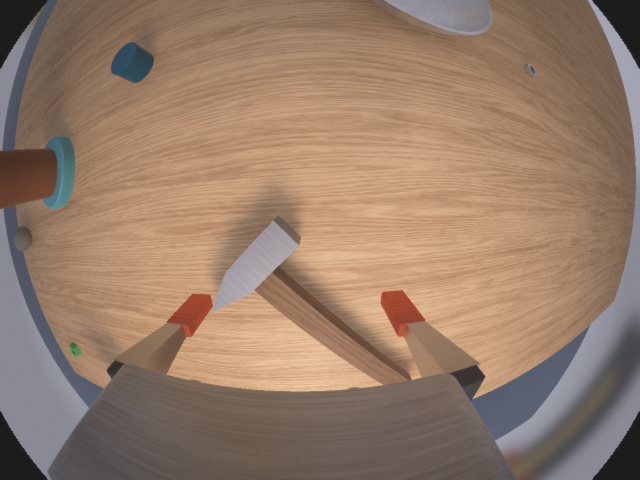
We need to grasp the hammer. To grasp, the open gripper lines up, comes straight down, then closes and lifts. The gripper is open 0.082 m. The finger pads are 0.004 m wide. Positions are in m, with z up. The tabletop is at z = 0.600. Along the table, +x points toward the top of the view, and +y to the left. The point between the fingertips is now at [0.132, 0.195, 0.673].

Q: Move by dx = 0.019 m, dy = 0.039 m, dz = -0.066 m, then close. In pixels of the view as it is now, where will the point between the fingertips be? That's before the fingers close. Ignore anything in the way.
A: [246, 231]

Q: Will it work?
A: No.
